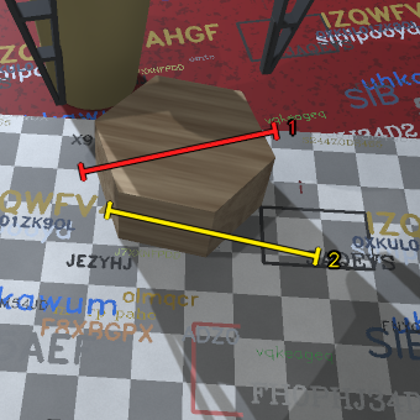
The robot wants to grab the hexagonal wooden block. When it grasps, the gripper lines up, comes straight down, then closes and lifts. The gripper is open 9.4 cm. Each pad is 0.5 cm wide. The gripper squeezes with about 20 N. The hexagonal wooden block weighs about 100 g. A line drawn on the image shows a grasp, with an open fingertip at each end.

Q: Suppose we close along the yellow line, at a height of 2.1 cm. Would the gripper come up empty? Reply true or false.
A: true
